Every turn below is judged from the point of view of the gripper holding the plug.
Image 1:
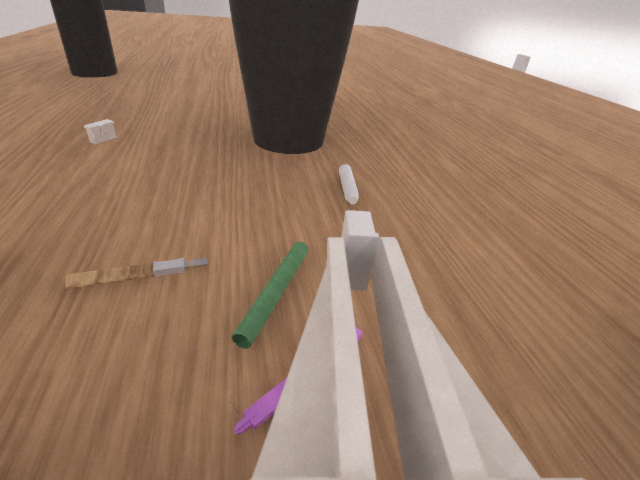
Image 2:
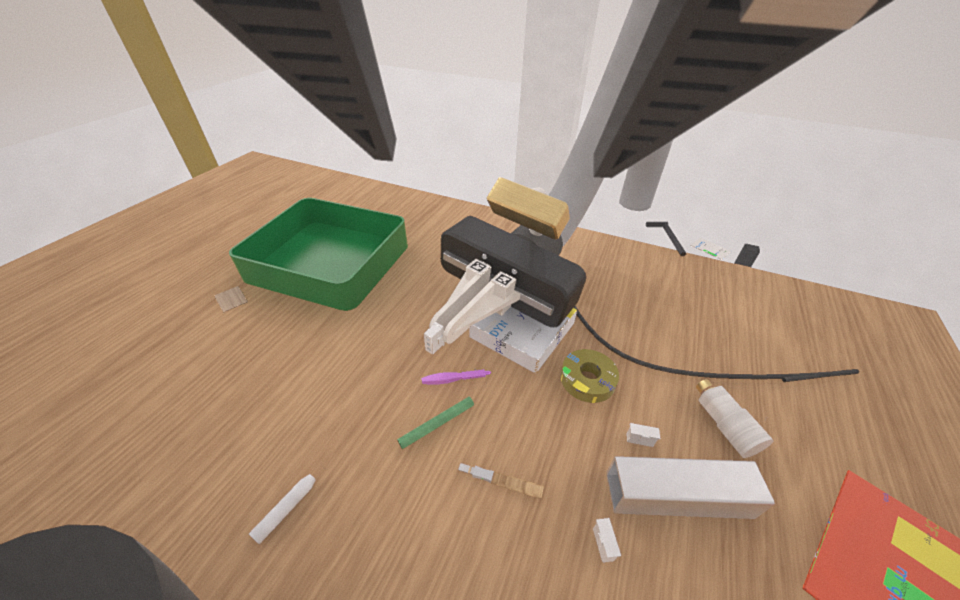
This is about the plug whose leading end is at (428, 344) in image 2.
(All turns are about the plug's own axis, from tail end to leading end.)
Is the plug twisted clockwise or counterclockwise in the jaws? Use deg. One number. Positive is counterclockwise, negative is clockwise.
-4
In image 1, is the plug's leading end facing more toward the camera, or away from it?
Away
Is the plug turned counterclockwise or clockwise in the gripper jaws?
Clockwise
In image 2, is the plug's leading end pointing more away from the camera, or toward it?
Toward
